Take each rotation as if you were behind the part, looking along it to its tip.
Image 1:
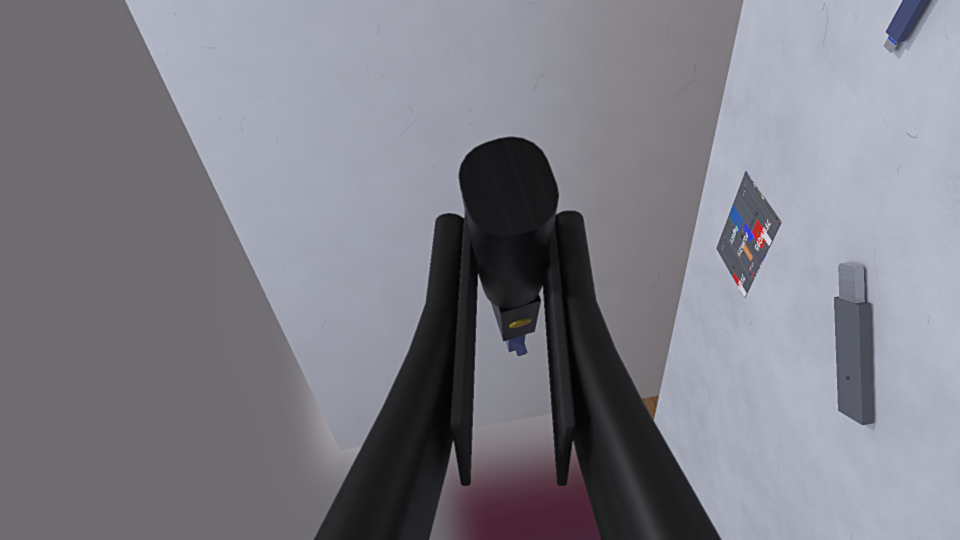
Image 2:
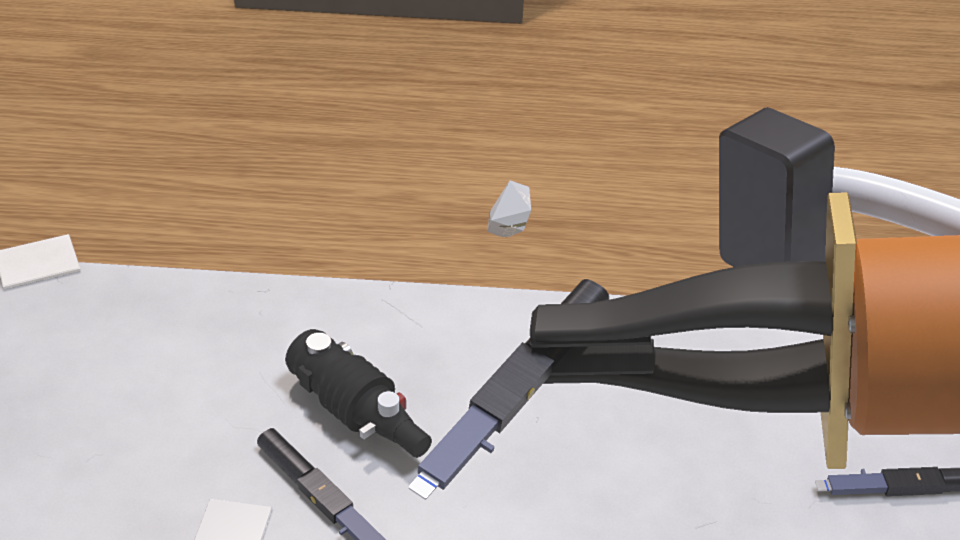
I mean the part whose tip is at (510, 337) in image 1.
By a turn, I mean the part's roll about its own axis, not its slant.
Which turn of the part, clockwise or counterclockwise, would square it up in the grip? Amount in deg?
clockwise, 17 degrees
